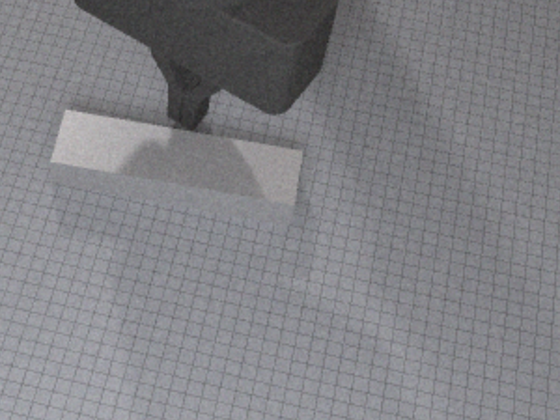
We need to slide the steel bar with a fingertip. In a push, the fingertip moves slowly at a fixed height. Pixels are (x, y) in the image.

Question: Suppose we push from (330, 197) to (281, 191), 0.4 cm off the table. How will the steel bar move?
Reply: It slides along with almost no turn.
